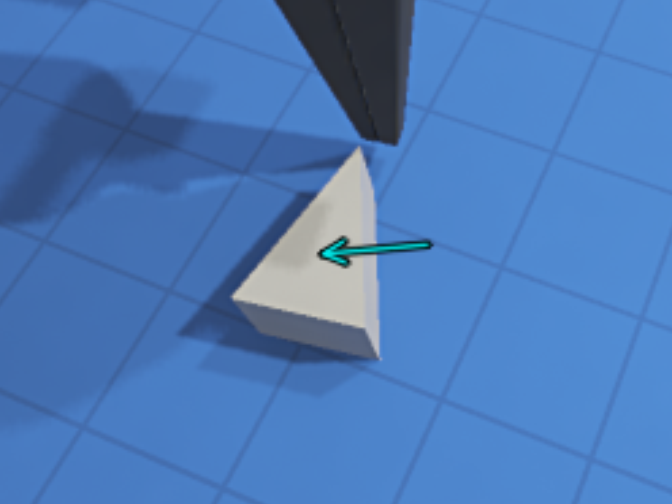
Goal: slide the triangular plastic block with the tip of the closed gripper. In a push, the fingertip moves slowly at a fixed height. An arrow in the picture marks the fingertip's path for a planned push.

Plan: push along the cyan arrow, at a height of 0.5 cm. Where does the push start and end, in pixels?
From [428, 244] to [323, 253]

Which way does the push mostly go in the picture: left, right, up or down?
left

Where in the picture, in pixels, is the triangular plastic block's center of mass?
[329, 274]

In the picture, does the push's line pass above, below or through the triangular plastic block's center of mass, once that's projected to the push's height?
Above it

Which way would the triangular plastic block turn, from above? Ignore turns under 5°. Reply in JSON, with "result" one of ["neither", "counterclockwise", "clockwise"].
{"result": "counterclockwise"}
